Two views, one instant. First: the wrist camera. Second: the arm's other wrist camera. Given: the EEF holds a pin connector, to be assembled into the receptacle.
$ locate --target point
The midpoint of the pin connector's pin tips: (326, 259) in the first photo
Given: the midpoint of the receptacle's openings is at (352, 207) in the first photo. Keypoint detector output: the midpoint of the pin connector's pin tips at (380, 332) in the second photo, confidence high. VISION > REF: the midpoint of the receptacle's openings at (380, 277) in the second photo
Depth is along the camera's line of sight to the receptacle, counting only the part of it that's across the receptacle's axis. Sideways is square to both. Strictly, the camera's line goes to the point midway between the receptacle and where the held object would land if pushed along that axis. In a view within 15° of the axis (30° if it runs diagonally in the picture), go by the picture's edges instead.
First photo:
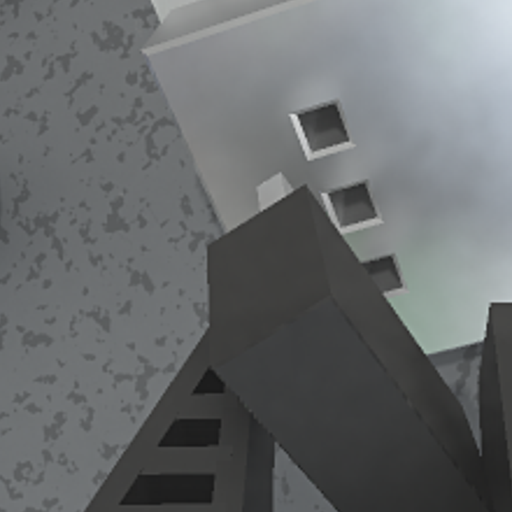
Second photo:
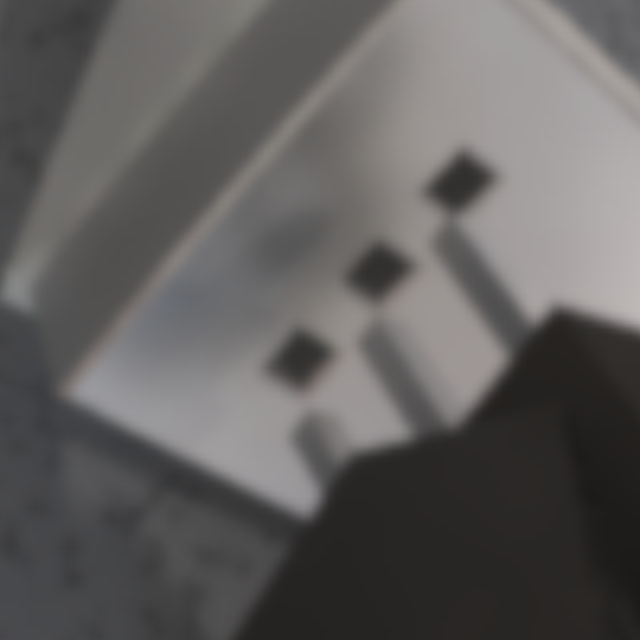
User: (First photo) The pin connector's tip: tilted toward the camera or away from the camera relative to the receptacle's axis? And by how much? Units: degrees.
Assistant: away, 2 deg

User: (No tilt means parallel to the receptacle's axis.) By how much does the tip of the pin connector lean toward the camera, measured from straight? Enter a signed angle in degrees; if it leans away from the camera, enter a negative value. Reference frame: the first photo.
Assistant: -2°

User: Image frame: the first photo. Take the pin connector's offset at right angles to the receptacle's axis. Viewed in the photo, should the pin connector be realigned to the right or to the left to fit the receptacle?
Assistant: Right

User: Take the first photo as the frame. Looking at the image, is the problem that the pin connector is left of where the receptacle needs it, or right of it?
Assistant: It's left of it.

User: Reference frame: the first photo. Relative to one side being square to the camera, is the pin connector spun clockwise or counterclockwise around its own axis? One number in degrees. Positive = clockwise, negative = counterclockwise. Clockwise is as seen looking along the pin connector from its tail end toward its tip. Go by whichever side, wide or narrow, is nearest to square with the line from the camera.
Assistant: -20

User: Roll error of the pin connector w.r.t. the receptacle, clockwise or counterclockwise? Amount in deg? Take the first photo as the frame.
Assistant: counterclockwise, 12 deg

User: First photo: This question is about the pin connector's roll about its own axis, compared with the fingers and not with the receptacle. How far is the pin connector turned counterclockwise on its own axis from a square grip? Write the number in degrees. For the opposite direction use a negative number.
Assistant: 30

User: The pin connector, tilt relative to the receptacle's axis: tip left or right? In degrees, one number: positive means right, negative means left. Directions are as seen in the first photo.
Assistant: -11

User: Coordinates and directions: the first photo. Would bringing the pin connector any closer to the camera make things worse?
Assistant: No
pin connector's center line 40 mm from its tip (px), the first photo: (369, 438)
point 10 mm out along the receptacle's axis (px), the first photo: (347, 240)
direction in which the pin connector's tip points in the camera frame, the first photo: [-0.17, -0.55, 0.82]
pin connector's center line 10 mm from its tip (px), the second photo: (428, 407)
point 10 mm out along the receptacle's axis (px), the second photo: (416, 333)
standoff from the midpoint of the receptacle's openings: 10 mm
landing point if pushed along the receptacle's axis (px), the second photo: (344, 273)
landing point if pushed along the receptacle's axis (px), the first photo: (332, 224)

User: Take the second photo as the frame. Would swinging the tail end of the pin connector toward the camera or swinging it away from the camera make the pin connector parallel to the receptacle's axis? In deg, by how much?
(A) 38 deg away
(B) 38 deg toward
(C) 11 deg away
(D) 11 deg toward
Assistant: D

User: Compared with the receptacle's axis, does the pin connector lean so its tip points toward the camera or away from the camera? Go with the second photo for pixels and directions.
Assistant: toward
